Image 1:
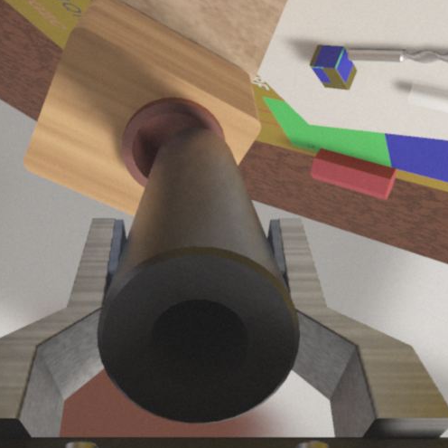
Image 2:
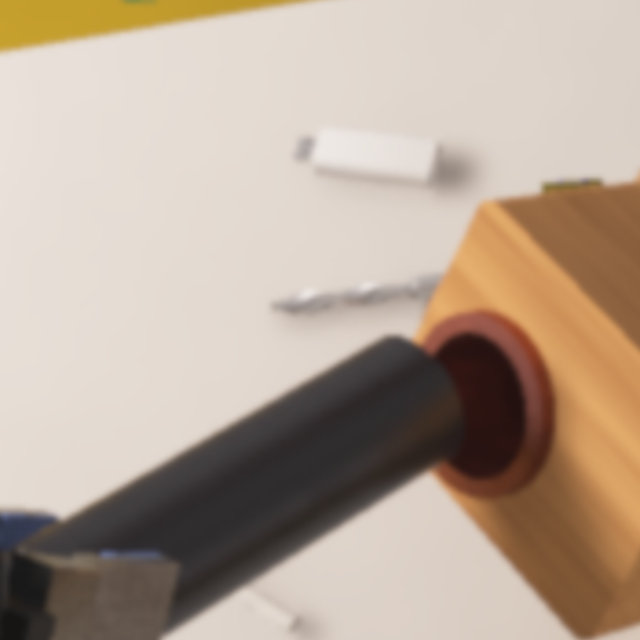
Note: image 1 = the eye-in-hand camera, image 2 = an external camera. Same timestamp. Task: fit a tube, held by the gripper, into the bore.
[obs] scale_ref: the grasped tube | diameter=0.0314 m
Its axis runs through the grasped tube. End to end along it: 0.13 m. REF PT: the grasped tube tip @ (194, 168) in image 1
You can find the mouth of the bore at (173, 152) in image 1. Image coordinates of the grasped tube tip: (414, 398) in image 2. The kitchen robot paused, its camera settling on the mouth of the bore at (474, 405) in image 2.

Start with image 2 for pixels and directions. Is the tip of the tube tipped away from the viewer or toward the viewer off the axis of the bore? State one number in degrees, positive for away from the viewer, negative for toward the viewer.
-7

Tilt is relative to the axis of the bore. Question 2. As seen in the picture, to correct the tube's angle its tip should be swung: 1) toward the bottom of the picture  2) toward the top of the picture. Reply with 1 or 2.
1

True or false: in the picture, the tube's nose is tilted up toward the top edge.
True

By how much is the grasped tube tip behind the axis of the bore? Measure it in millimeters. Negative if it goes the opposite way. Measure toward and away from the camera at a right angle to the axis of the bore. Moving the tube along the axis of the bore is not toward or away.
7.5

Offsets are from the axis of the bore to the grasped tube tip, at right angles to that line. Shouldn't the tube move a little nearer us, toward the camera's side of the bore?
Yes

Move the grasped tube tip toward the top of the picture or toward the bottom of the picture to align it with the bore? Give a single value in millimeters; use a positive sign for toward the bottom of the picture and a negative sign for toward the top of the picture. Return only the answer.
4.3

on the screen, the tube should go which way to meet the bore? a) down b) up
a
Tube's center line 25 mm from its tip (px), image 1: (195, 183)
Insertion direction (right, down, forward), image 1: [0.00, -0.62, 0.78]
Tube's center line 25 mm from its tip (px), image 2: (331, 448)
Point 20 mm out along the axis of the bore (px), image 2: (408, 419)
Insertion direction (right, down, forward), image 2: [0.64, -0.01, 0.77]
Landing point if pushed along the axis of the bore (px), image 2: (448, 391)
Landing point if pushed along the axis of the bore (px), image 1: (195, 155)
